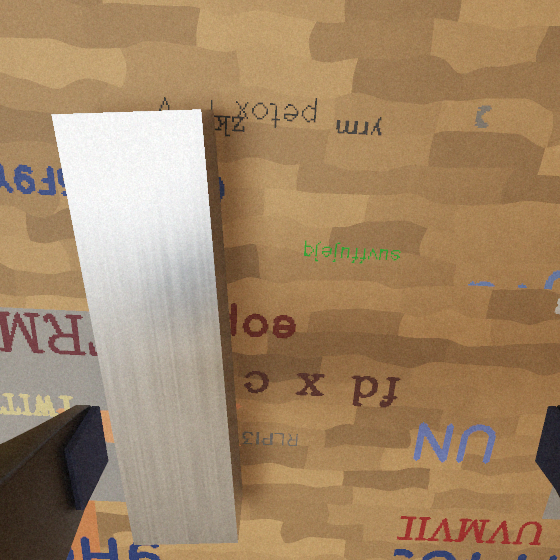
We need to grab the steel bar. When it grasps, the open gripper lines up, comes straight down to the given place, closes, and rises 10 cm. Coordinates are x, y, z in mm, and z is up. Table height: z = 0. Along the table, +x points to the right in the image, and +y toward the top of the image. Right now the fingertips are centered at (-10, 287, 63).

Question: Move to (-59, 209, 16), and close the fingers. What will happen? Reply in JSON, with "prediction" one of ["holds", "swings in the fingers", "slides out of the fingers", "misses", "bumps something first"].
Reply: {"prediction": "swings in the fingers"}

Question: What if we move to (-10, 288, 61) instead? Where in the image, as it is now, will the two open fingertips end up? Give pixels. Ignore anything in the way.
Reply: (108, 423) and (535, 423)

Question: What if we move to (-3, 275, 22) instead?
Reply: (177, 382) and (490, 382)

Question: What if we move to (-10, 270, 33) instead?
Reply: (146, 416) and (478, 416)

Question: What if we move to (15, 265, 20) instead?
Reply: (232, 405) and (535, 405)
